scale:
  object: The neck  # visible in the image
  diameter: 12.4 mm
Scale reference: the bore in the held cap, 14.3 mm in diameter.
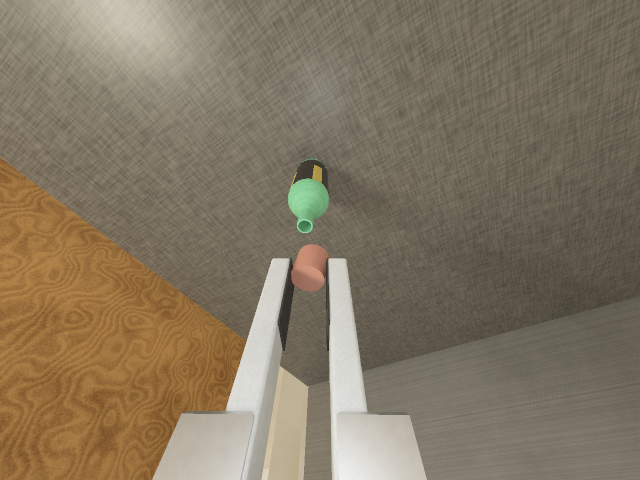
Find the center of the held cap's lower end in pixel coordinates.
(313, 256)
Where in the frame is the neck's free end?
(304, 226)
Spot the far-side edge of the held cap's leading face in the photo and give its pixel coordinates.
(312, 268)
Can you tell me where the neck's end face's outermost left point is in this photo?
(296, 225)
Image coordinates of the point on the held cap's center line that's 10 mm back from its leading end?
(310, 267)
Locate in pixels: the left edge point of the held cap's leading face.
(298, 253)
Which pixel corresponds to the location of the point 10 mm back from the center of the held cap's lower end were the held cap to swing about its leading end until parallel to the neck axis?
(313, 267)
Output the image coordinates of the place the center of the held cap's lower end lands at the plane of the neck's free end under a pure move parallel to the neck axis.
(315, 224)
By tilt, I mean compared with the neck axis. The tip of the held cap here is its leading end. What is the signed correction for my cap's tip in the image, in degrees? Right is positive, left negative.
-8.3°
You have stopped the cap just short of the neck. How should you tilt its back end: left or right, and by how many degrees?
Right, 8.3°
